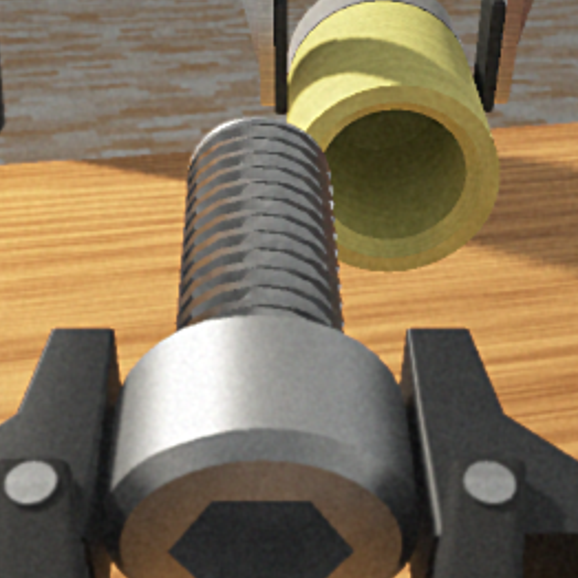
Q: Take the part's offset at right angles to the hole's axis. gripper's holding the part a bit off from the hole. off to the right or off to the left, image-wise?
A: to the left

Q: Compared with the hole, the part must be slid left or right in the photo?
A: Right

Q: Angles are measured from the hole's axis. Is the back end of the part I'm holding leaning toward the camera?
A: No.

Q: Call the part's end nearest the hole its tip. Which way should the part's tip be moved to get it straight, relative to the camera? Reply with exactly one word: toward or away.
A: away

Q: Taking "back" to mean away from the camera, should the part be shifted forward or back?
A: back

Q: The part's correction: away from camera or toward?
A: Away from the camera.
